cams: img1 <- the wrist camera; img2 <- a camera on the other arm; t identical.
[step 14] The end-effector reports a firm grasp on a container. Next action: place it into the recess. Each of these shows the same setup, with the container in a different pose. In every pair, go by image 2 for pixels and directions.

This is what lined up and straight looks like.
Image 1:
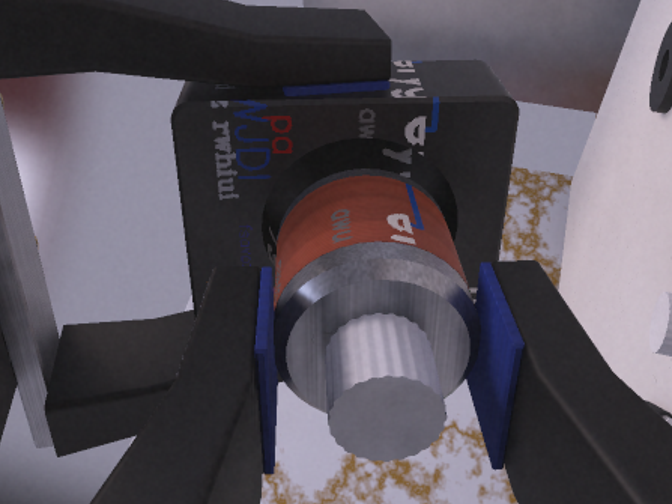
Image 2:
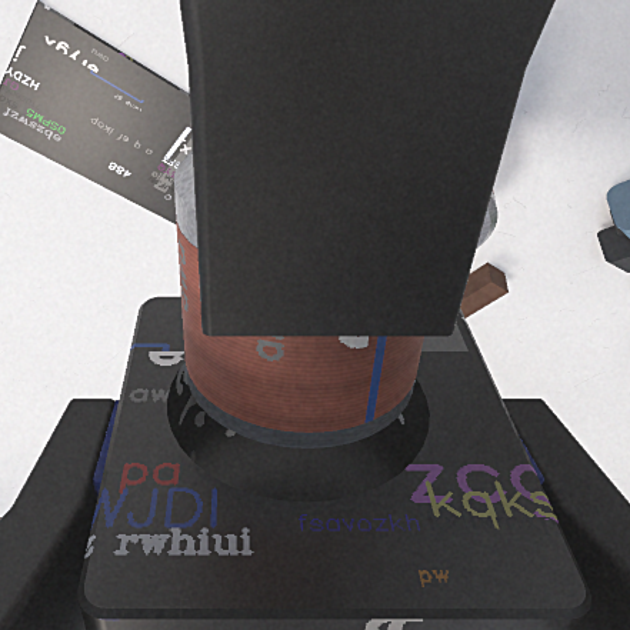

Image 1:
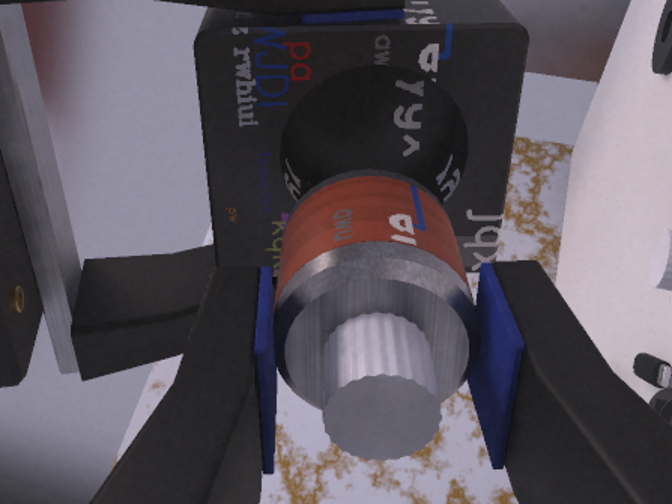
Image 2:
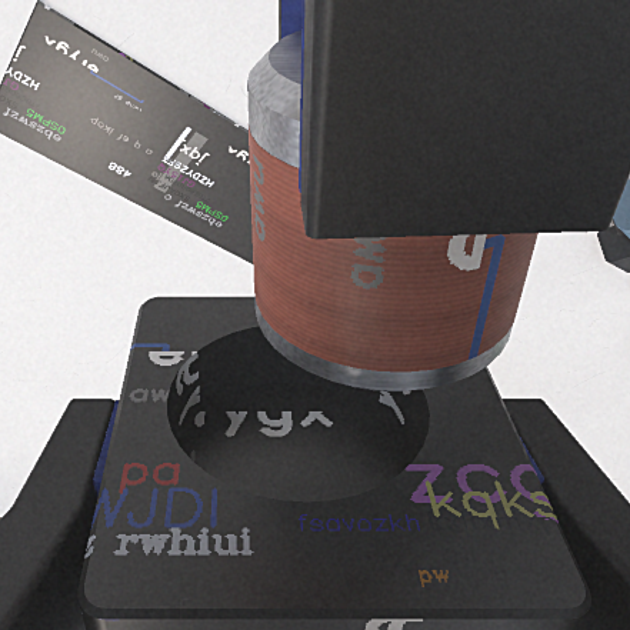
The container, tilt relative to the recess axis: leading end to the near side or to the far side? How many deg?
far side, 3°
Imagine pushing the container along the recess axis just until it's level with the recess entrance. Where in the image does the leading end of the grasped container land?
(364, 410)

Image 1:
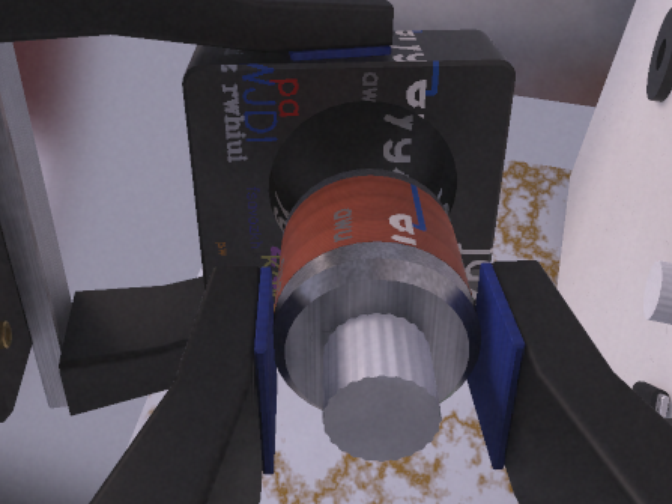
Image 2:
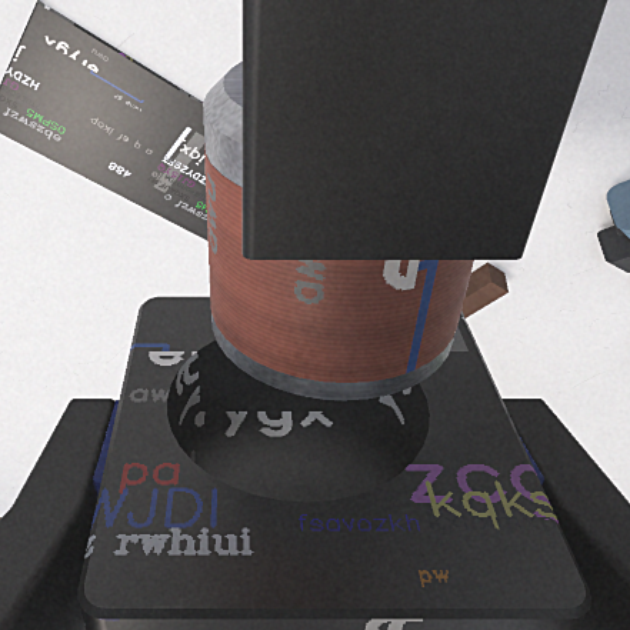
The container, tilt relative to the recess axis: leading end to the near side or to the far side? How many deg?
far side, 2°
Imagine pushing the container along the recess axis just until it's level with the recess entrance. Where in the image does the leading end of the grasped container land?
(322, 399)

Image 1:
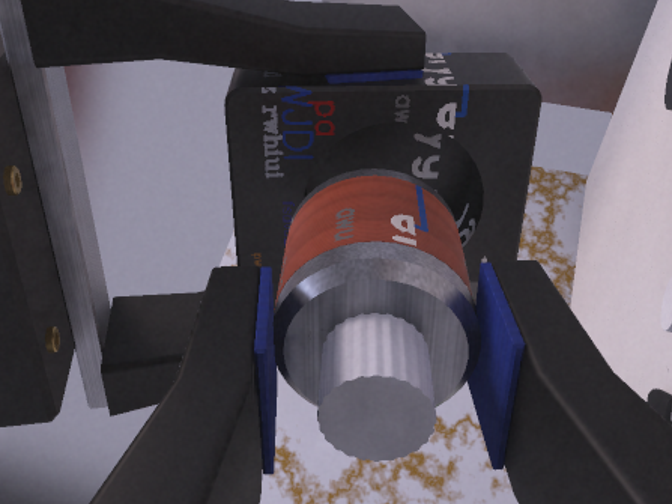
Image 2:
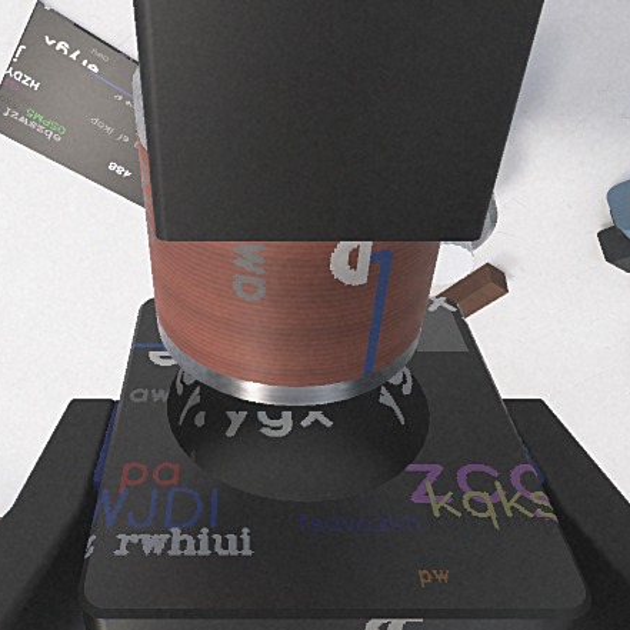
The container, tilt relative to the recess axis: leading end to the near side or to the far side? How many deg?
far side, 3°
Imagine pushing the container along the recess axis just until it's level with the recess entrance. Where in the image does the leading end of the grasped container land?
(282, 426)

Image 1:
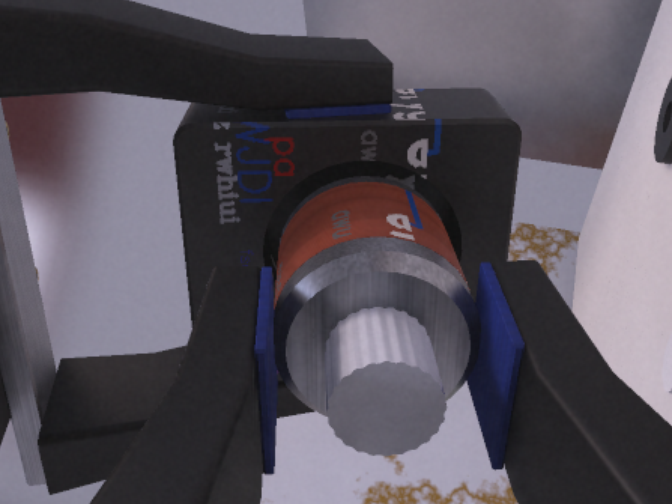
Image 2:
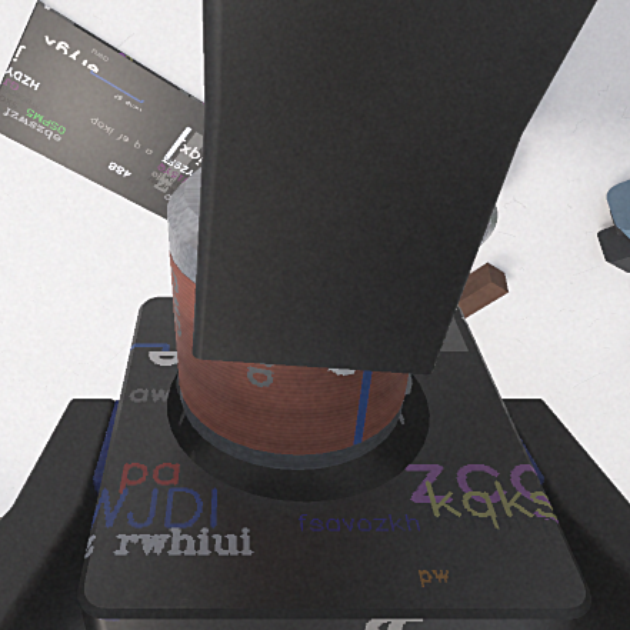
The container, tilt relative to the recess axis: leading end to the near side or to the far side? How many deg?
0°
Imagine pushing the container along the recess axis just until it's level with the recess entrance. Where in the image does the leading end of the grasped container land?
(290, 399)
